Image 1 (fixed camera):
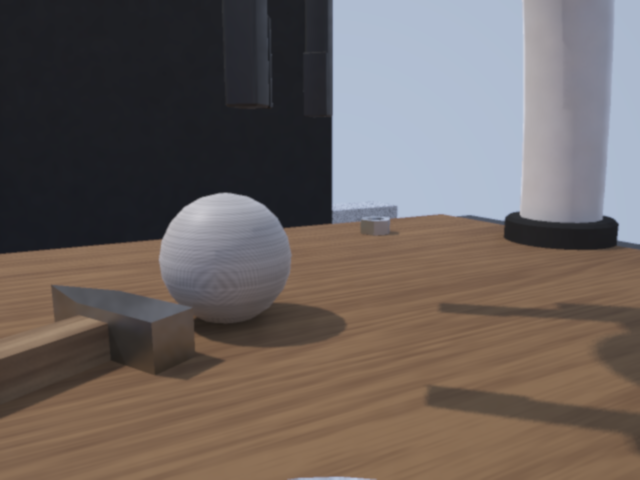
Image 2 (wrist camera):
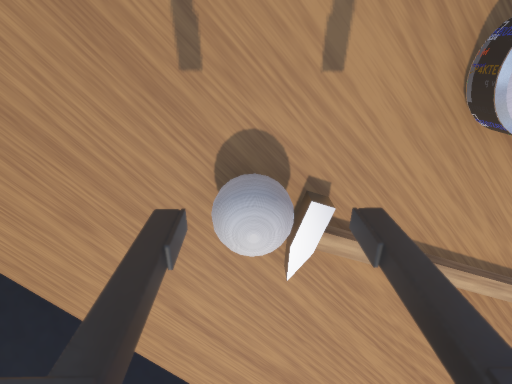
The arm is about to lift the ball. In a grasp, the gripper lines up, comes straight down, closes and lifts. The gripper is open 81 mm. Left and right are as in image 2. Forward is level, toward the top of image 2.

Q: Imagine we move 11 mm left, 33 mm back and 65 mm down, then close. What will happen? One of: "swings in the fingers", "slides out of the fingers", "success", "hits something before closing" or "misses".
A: success

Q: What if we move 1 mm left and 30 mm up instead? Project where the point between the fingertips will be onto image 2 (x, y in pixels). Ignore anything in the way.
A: (270, 256)

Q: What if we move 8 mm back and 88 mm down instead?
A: (261, 170)

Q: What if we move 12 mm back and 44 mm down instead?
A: (264, 200)

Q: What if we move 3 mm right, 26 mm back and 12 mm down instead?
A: (271, 246)

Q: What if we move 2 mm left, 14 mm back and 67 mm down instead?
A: (259, 188)

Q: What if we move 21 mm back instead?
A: (268, 253)

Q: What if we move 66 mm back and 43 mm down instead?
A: (263, 266)

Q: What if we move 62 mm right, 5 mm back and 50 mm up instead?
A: (459, 302)
